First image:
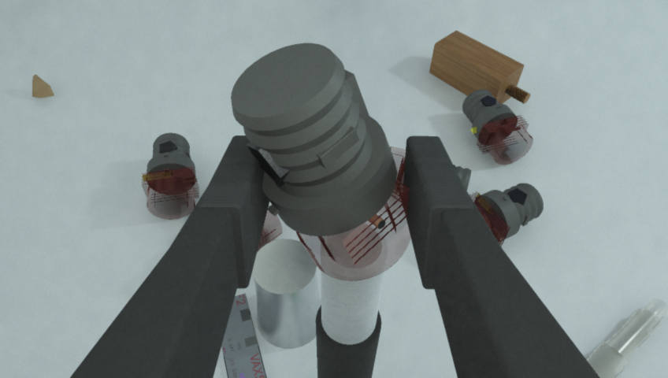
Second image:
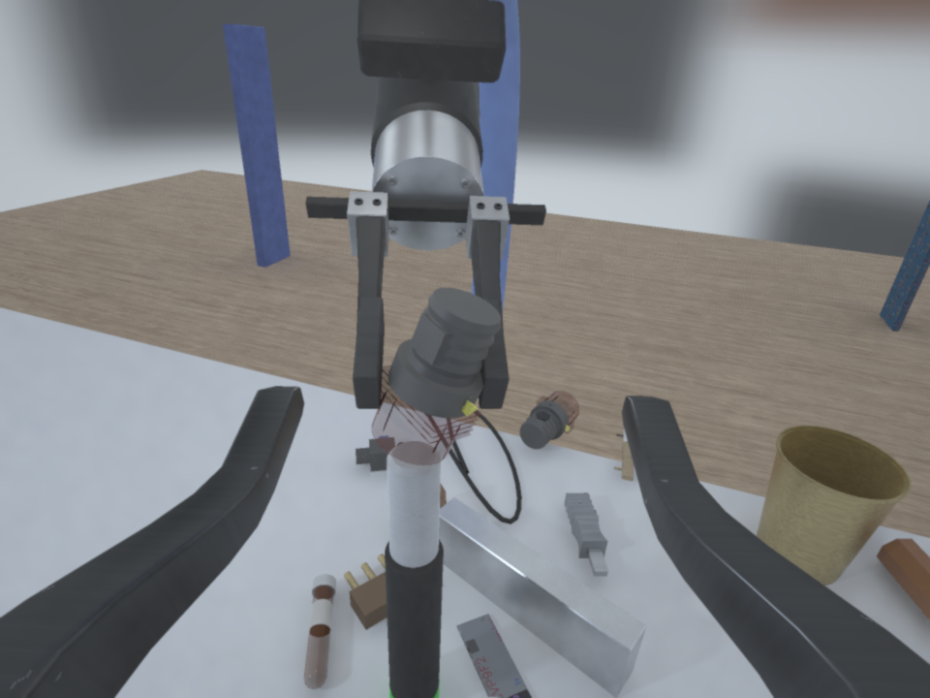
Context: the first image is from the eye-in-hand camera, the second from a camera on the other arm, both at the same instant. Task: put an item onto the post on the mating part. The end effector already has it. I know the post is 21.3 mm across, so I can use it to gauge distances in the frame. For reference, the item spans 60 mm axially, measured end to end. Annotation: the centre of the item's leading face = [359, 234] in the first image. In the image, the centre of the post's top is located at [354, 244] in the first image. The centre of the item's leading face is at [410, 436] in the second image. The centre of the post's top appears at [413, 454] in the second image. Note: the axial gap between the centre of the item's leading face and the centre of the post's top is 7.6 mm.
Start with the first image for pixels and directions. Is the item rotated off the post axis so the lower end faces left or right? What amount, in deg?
right, 19°

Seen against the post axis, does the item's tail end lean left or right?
left

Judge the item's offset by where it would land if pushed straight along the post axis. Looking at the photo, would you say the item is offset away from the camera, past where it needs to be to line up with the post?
No

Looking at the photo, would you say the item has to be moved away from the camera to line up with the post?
Yes
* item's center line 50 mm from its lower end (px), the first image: [298, 110]
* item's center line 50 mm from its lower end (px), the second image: [457, 329]
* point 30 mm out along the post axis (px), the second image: [413, 390]
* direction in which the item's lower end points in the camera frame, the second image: [-0.37, 0.82, 0.44]
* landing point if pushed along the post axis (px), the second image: [410, 452]
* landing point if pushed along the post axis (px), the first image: [358, 248]

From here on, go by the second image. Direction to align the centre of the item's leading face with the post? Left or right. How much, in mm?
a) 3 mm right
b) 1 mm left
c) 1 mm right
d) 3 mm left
c
